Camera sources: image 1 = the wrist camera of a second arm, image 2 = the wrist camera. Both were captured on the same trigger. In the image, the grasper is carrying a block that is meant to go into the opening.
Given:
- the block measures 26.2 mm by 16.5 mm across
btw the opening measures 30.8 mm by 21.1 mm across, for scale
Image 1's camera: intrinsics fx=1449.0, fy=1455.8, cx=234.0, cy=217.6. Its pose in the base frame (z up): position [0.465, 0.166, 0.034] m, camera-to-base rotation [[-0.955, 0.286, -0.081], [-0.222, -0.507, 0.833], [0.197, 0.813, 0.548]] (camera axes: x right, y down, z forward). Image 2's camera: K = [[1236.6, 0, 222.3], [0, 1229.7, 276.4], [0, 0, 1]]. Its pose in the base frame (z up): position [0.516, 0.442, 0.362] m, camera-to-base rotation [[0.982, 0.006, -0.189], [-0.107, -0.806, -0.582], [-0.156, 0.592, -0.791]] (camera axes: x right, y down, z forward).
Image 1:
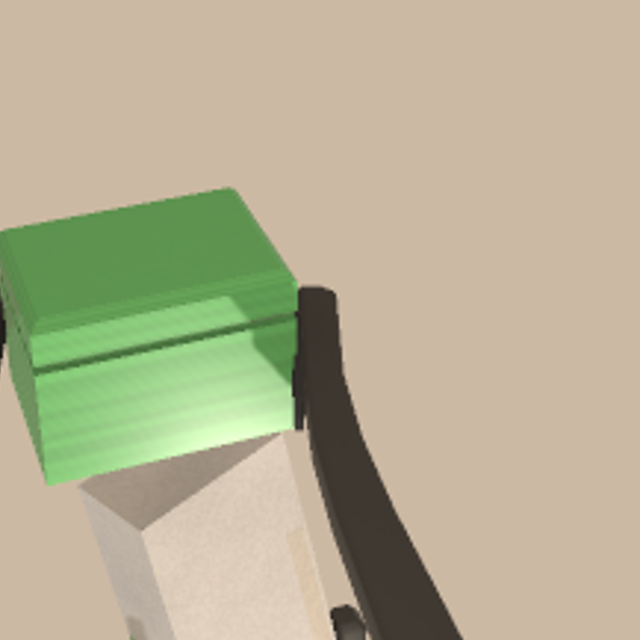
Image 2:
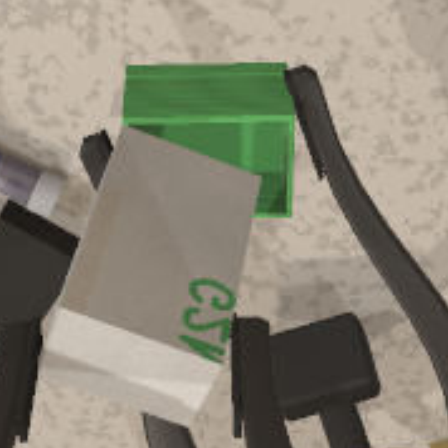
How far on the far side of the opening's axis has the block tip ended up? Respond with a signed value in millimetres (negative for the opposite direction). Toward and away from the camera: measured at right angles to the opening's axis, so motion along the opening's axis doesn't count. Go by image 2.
-7.9

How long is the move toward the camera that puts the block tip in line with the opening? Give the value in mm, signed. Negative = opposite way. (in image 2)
-7.9

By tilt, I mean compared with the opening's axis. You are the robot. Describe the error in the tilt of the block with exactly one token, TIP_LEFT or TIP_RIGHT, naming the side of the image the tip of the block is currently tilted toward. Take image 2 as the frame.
TIP_RIGHT

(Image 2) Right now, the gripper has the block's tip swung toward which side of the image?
Right

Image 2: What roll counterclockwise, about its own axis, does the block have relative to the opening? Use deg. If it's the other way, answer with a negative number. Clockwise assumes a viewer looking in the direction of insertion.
-21

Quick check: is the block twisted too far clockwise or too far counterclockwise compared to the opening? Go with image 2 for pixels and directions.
clockwise

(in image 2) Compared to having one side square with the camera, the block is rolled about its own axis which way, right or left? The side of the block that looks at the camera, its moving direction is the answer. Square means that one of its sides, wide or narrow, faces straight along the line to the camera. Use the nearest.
right

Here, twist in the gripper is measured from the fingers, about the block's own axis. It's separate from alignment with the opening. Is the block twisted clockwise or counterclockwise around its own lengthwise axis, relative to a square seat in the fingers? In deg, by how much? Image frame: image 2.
clockwise, 20°

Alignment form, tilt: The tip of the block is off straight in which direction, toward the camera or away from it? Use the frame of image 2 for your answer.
The tip is off straight by 7° toward the camera.

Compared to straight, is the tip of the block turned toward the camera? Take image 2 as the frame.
Yes
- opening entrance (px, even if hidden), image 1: (149, 403)
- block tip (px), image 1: (179, 459)
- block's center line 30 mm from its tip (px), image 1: (226, 611)
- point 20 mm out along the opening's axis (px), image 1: (157, 514)
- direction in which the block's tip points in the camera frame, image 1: [-0.22, -0.86, -0.46]
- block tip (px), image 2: (178, 183)
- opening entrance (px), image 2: (209, 170)
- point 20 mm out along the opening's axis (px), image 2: (211, 225)
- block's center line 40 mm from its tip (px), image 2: (134, 340)
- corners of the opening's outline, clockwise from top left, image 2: (128, 124), (288, 121), (286, 213), (133, 216)
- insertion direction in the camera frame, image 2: [-0.03, -0.58, 0.81]
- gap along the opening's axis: 18.0 mm
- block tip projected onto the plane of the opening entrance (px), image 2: (178, 135)
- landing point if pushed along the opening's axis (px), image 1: (174, 360)
